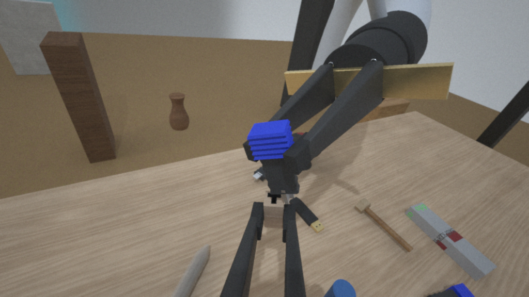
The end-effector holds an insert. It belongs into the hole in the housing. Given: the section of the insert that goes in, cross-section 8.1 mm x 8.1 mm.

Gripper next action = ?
Tilt the insert's tail end 13 degrees to the right and 3 degrees toward the viewer, pivoting on its tip. Twist it 6 degrees anticlockwise, as seen from its tail end. Move the insert 8.8 mm to the left and 2.1 mm away from the viewer. Then slide it straight in.
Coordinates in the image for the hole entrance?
(274, 198)
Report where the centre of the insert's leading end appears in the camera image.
(287, 199)
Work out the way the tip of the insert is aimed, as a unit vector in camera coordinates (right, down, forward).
[0.24, 0.82, 0.52]
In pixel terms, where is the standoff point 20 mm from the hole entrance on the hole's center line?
(274, 176)
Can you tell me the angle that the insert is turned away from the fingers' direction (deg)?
90
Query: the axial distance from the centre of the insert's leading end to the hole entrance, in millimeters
1.6
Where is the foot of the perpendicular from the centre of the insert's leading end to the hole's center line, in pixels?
(274, 196)
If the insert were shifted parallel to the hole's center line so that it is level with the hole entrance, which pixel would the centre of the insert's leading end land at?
(287, 201)
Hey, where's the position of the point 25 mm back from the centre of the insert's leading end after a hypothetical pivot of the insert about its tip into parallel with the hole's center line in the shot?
(289, 170)
